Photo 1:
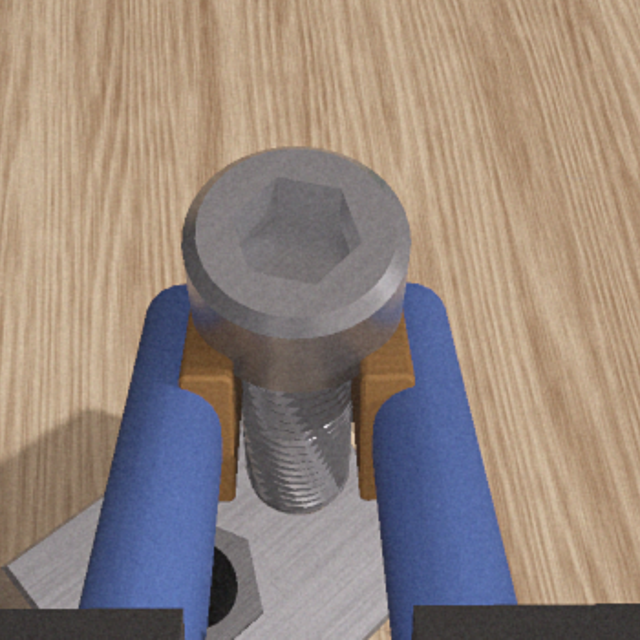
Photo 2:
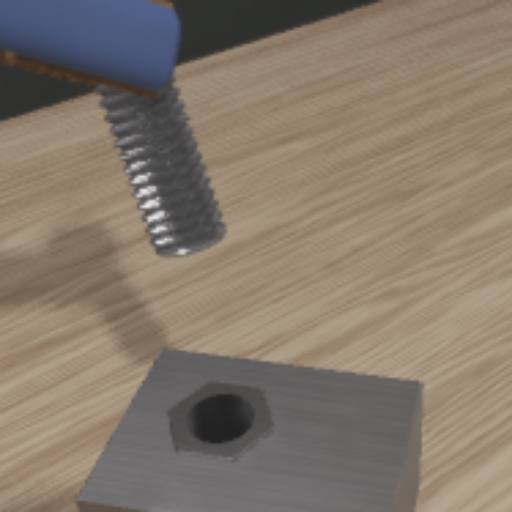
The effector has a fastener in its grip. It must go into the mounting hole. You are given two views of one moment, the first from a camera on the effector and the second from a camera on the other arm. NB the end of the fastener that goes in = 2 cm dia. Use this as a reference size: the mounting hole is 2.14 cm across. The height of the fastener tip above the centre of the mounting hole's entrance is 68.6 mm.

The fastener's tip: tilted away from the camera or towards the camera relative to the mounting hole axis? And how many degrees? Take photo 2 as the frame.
Towards, 16°
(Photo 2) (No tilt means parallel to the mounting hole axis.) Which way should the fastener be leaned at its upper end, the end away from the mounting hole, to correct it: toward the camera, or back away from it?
Toward the camera
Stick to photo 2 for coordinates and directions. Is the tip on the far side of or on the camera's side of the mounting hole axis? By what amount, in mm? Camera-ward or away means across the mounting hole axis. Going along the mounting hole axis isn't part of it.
Camera's side, 3 mm
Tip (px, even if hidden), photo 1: (297, 467)
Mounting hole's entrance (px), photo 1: (194, 583)
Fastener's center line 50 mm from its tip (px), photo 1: (296, 345)
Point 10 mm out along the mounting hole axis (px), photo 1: (204, 568)
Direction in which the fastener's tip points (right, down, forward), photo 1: [0.00, 0.56, 0.83]
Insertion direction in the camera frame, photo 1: [-0.31, 0.57, 0.76]
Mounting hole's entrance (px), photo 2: (220, 418)
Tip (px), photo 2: (191, 242)
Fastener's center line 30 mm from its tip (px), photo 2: (151, 129)
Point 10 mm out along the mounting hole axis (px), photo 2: (216, 395)
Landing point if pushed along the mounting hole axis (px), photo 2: (224, 424)
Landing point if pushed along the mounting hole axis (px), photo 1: (207, 585)
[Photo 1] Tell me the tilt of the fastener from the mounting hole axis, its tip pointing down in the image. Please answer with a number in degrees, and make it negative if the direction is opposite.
-3
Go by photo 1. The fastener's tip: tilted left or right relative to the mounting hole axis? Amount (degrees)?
Right, 18°
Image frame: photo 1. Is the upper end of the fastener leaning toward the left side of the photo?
Yes
